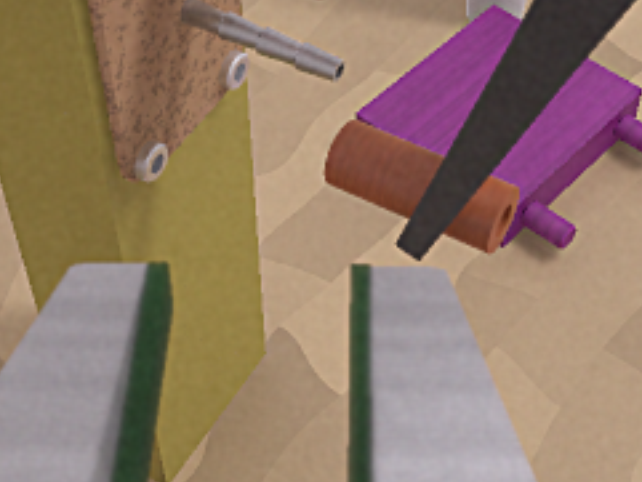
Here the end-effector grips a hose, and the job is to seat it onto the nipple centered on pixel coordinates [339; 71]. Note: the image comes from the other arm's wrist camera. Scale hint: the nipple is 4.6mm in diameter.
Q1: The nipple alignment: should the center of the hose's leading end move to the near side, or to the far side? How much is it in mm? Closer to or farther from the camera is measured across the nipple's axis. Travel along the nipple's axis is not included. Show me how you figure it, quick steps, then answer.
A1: Leading end at (340, 151), nipple at (339, 71)
Gap along the axis ≈ 7.9 mm
Pushed straight on, it lands at (293, 131)
Its miss has a component of 19.4 px to the near side
Scale that way ≈ 2.45 px/mm
Offset = 19.4 / 2.45 = 7.9 mm
Answer: 7.9 mm to the far side
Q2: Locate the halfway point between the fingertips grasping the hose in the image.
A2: (430, 219)
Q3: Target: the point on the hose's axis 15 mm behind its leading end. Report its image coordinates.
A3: (432, 190)
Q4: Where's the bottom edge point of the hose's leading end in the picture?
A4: (327, 183)
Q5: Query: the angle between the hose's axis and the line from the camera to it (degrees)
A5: 70
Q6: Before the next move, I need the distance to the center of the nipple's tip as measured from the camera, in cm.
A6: 20.2 cm
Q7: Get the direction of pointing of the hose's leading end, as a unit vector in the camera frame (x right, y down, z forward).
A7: [-0.87, -0.38, 0.32]
